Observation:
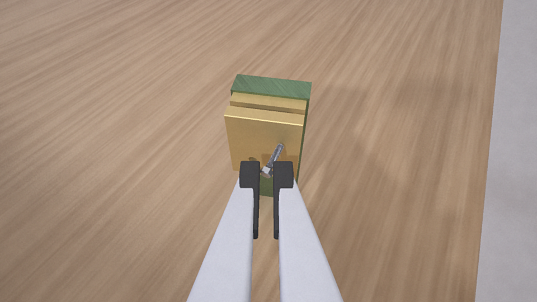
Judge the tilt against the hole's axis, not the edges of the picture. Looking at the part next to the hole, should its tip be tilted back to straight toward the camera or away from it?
Its tip should be tilted back away from the camera.
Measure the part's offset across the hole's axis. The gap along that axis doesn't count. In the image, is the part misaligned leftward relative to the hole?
No
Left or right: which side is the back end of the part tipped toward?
Left
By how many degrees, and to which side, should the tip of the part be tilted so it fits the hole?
14° to the left
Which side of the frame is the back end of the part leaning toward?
Left
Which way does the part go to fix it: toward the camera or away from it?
Away from the camera, 20.9 mm.
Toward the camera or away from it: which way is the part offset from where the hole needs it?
Toward
